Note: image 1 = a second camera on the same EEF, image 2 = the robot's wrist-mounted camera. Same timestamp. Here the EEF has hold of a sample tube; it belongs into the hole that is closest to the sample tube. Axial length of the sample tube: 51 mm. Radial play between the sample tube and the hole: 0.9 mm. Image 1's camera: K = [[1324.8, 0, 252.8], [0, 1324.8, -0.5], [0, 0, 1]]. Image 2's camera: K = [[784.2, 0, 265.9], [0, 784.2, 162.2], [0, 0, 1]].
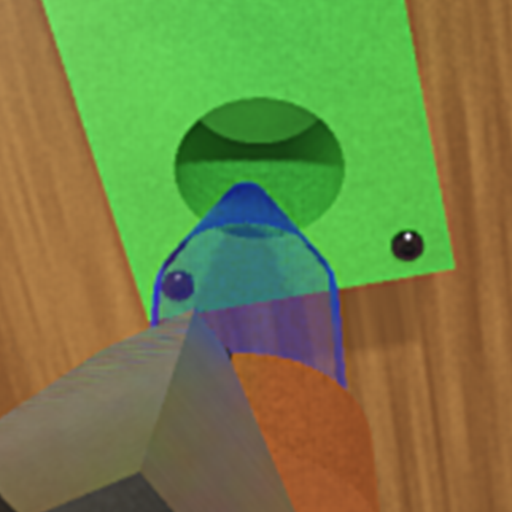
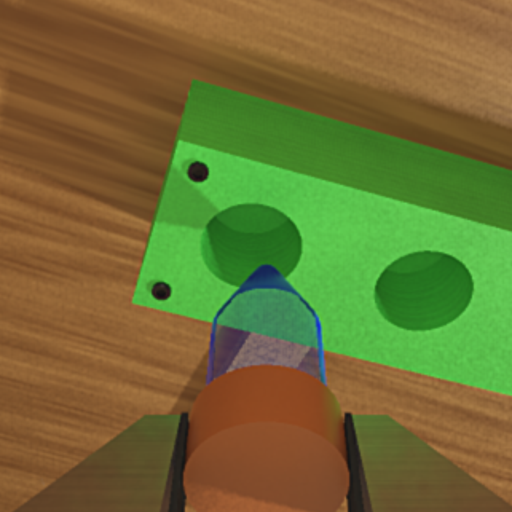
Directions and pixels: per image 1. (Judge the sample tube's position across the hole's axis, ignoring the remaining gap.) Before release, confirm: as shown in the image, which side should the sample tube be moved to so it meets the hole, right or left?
Right

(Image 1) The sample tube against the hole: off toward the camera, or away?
toward the camera

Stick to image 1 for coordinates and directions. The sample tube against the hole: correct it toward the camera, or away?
away
